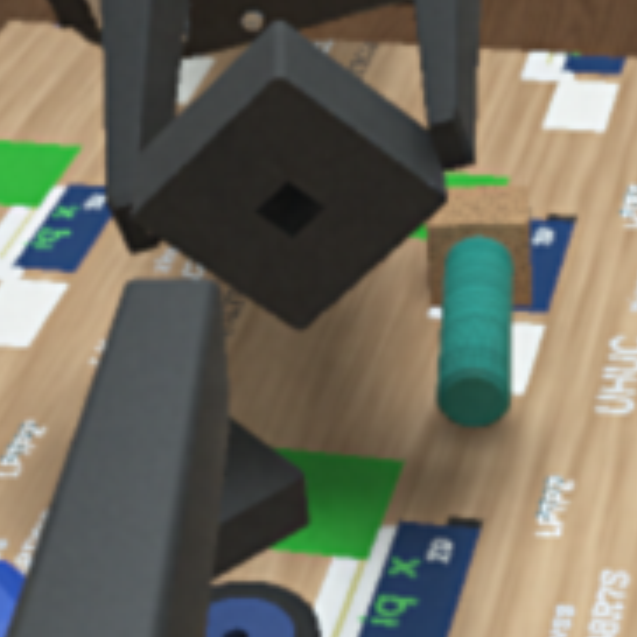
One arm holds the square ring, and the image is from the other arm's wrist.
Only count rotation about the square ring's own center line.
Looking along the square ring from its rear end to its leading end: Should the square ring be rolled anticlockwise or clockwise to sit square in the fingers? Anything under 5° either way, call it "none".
anticlockwise
